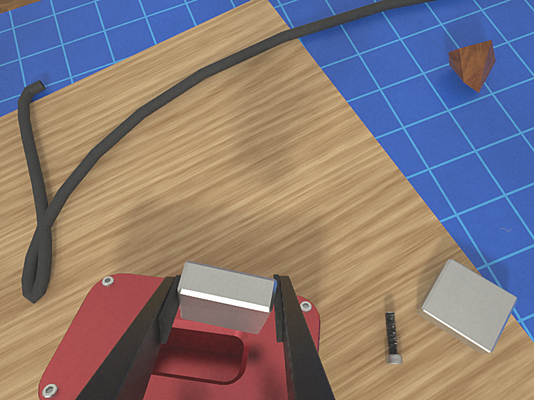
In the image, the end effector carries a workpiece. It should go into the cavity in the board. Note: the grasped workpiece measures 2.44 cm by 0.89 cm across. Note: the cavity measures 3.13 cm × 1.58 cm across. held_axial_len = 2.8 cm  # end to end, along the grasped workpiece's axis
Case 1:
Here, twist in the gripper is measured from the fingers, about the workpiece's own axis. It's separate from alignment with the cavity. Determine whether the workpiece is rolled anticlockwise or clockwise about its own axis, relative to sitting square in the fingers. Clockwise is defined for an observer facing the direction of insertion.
Clockwise

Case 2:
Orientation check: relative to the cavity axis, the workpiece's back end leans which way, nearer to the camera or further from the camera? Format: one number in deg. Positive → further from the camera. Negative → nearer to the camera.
-21

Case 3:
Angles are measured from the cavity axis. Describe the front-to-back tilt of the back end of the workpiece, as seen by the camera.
Leaning toward the camera

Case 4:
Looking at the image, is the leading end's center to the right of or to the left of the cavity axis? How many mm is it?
Right, 11 mm

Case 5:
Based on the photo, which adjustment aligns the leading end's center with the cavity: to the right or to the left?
Left

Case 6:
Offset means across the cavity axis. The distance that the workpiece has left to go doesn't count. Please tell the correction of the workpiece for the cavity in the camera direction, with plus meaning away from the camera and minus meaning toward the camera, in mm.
-3 mm

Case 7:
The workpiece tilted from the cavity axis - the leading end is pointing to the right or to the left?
Left

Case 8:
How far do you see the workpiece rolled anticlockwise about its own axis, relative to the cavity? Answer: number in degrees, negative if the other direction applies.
0

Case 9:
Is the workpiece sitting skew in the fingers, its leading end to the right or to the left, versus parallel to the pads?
Left
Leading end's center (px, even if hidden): (222, 313)
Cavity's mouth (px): (193, 349)
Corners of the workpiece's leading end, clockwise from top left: (189, 294), (260, 309), (256, 331), (183, 316)
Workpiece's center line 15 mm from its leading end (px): (225, 299)
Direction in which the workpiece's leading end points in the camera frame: [-0.14, 0.48, 0.86]
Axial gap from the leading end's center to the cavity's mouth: 12 mm
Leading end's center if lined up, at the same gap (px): (189, 329)
